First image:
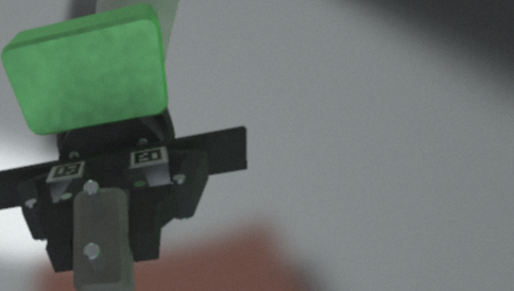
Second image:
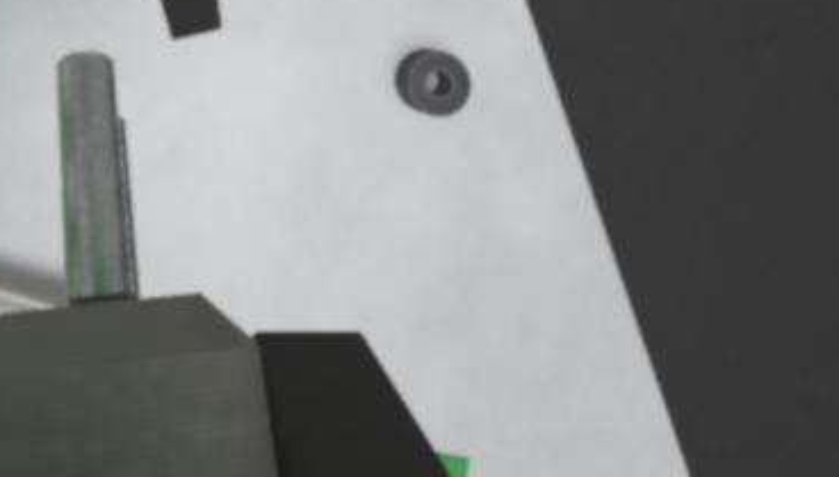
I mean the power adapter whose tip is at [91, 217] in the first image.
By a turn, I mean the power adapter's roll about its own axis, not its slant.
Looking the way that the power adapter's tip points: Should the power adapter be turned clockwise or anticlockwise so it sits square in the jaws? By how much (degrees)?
3 deg clockwise
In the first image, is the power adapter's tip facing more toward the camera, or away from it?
toward
